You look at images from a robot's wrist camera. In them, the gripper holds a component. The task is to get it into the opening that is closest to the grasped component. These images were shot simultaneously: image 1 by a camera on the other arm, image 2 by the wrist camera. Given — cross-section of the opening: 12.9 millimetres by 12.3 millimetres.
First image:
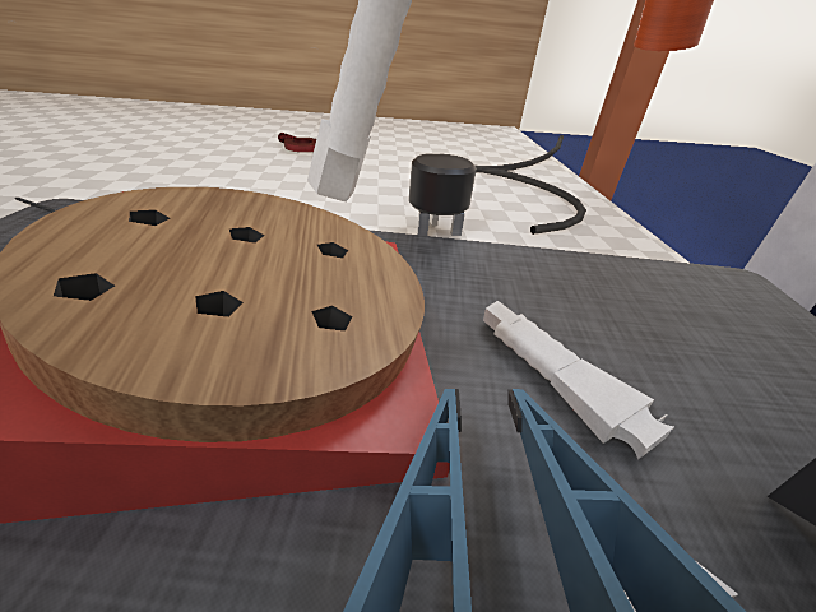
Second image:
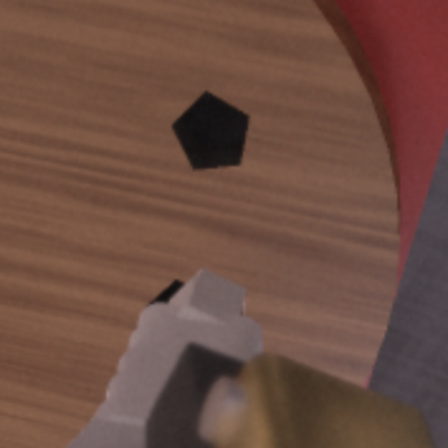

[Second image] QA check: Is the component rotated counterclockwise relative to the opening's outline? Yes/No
Yes

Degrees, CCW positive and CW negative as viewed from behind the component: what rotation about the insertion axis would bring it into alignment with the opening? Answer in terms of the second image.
-3°
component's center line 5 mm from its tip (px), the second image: (206, 320)
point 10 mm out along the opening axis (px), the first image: (338, 291)
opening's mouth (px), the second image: (212, 134)
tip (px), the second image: (210, 306)
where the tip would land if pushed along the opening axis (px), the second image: (246, 187)
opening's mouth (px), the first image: (332, 318)
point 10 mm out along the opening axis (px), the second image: (203, 157)
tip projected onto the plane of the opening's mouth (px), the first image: (306, 329)
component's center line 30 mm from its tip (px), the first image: (371, 44)

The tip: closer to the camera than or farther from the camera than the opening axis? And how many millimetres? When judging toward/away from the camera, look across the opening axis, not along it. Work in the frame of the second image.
farther, 6.2 mm

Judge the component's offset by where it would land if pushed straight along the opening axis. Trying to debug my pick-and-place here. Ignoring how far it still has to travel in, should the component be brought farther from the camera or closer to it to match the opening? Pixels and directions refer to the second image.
Closer
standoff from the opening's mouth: 42.0 mm

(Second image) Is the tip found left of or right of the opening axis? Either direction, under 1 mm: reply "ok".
right
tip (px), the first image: (330, 191)

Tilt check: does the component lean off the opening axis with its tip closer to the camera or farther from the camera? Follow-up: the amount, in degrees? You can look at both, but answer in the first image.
closer, 1°
